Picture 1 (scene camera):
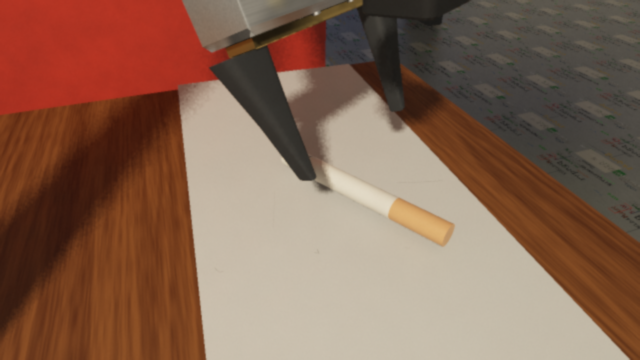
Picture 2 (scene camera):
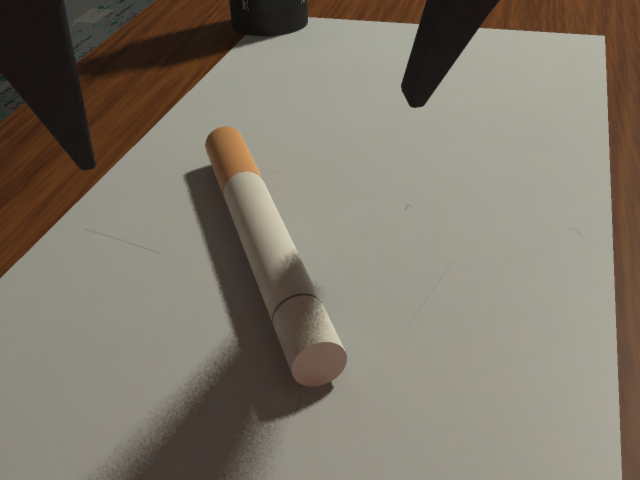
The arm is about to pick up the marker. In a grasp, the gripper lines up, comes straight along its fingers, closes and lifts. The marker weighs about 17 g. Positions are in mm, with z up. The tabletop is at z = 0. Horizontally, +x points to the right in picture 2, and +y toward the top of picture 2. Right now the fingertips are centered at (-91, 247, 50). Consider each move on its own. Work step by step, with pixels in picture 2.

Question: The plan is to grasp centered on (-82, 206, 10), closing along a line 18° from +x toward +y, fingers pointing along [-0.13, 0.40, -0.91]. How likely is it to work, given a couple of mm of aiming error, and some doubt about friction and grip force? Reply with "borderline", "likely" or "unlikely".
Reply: Open fingertips: (117, 342) and (444, 268)
Their height above the table: 10 mm
Way in: clear.
The fingers overlap it by 9 mm from their tips.
Width at the pads: 15 mm
Once gripped, the pads press on it about 5° from head-on.
Weight: about 17 g
Center of mass: (262, 231)
The pads can hold that.
Answer: likely

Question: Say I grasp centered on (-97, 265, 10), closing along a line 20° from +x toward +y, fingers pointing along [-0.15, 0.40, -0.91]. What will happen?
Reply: Open fingertips: (109, 234) and (381, 177)
Their height above the table: 10 mm
Way in: clear.
The fingers overlap it by 10 mm from their tips.
Width at the pads: 15 mm
Once gripped, the pads press on it about 5° from head-on.
Weight: about 17 g
Center of mass: (262, 231)
The pads can hold that.
Answer: It's held firmly, and lifts cleanly.

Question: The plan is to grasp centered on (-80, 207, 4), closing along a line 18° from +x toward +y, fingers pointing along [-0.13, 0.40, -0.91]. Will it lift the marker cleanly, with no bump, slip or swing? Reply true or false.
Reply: Open fingertips: (126, 357) and (447, 283)
Their height above the table: 4 mm
Way in: clear.
The fingers overlap it by 16 mm from their tips.
Width at the pads: 15 mm
Once gripped, the pads press on it head-on.
Weight: about 17 g
Center of mass: (262, 231)
The pads can hold that.
Answer: true

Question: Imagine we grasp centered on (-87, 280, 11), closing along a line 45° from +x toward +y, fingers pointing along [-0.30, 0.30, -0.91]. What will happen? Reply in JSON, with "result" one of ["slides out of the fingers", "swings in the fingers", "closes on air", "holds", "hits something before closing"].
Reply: Open fingertips: (169, 236) and (372, 135)
Their height above the table: 11 mm
Way in: clear.
The fingers overlap it by 8 mm from their tips.
They meet a corner or a slope.
That's too steep for friction to hold.
Answer: {"result": "slides out of the fingers"}
